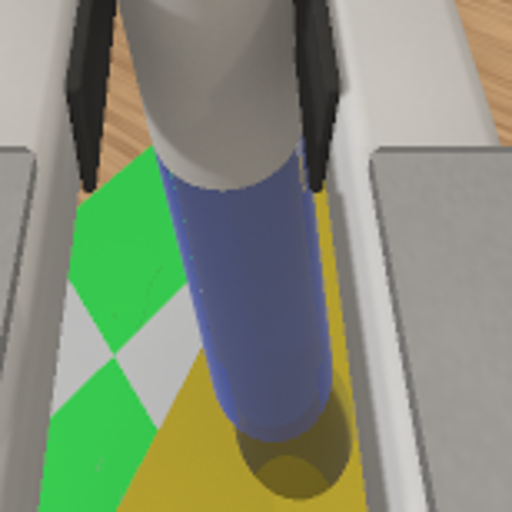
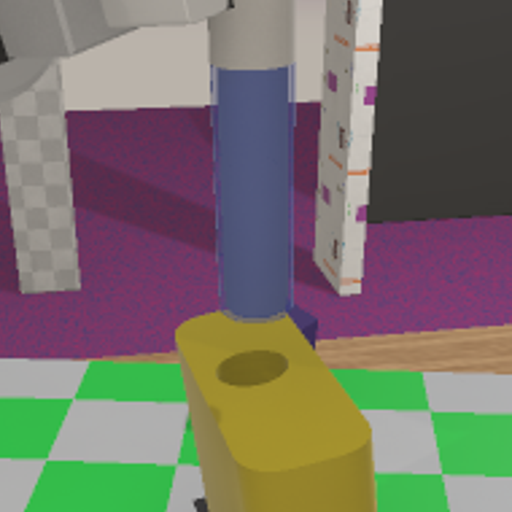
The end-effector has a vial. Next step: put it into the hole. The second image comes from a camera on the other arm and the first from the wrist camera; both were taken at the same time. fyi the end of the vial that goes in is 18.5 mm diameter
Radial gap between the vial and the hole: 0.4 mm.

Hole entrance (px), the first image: [293, 416]
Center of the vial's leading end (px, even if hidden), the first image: [271, 366]
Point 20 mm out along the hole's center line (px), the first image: [294, 362]
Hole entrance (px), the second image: [251, 367]
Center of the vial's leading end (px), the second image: [256, 309]
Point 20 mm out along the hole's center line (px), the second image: [241, 296]
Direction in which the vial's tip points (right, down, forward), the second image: [0.02, 0.81, 0.58]
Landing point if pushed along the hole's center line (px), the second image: [263, 363]
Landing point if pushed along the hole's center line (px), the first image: [272, 406]
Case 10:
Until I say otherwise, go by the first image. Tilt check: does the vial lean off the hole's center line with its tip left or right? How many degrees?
5° right
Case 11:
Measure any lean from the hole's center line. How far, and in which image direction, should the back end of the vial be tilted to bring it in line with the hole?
5° to the right
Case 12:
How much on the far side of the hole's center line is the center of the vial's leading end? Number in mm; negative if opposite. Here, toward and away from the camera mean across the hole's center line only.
0.9
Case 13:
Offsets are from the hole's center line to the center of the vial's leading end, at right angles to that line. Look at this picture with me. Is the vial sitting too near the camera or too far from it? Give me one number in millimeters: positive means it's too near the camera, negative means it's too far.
-0.9 mm
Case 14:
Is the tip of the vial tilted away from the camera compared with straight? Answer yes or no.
no
